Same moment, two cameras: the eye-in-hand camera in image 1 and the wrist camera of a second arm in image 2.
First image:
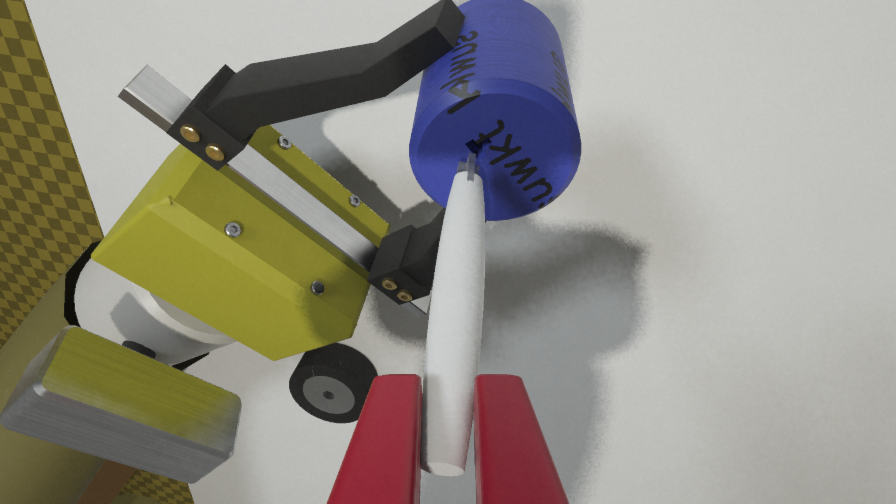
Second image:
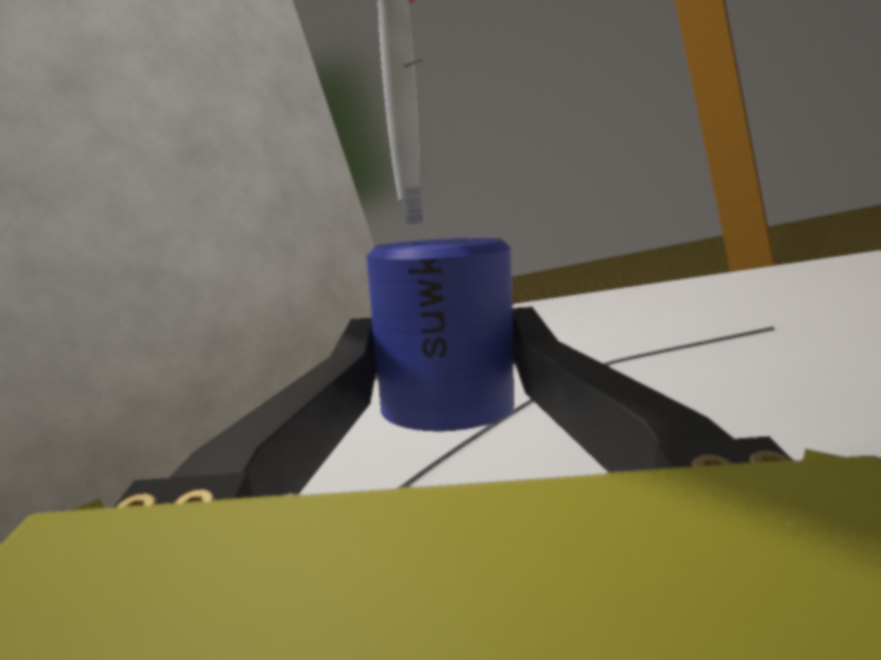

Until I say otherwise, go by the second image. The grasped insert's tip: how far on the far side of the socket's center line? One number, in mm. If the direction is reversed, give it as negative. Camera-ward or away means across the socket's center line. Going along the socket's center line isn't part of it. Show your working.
The second image: leading end at (411, 223), socket at (418, 243)
The first image: leading end at (470, 161), socket at (481, 146)
Let g be the gap along the axis, d the offset away from the second image's camera, and s the offset to the right in the second image
s ≈ -1.5 mm
In the second image it looks 5.2 mm out along the axis: 1.0 g + 0.07 d = 5.2
In the first image it looks -2.2 mm across the axis (right is positive): 0.75 d + 0.66 s = -2.2
Solving: g = 5.3 mm, d = -1.6 mm
Final answer: -1.6
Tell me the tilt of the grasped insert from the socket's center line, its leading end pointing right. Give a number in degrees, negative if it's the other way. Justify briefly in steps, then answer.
Leading end at (411, 223)
30 mm back along its center line: (400, 96)
If it were straight, that would be at (402, 96)
The difference has a component of 1.4 px left
At about 4.17 px/mm, that's 1.4 / 4.17 = 0.3 mm
Its rear end leans asin(0.3 / 30) = 1° that way, so its leading end points right
Final answer: +1
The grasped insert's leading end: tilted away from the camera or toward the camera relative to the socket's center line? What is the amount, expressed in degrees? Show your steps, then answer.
If it were straight, the grasped insert would be seen about 88° from end-on
It's seen about 87° from end-on
Its rear end leans 88 - 87 = 1° toward the camera, so its leading end points away from the camera
Final answer: away, 1°
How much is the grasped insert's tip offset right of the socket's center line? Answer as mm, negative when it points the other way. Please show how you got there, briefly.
Leading end at (411, 223), socket at (418, 243)
Gap along the axis ≈ 5.3 mm
Pushed straight in, it lands at (412, 244)
Its miss has a component of 5.7 px left
Scale that way ≈ 3.88 px/mm
Offset = 5.7 / 3.88 = 1.5 mm
Final answer: -1.5
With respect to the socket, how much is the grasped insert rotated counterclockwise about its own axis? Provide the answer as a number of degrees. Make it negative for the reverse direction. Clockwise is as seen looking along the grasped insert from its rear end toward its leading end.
+40
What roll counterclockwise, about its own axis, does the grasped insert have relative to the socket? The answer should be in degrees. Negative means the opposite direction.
+40
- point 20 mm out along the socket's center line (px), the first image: (479, 209)
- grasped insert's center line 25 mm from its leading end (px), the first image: (462, 249)
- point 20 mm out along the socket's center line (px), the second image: (412, 163)
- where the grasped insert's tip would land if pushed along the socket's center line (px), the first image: (470, 146)
